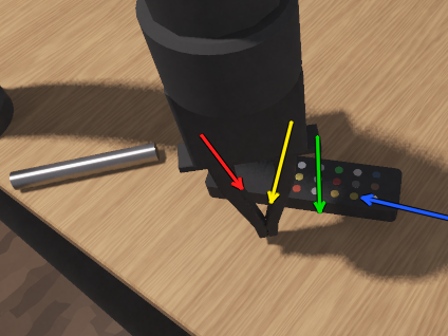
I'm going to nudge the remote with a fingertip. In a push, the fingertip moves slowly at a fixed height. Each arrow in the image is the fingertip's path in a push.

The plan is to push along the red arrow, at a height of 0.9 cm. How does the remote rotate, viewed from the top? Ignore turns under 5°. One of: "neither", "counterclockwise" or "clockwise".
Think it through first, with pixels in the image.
The push goes from [201, 135] to [241, 187].
In the image, it goes mostly down.
The center of mass is at [304, 183].
The push's line passes left of the center of mass.
Pushing down, left of the center of mass, turns it counterclockwise.
Answer: counterclockwise
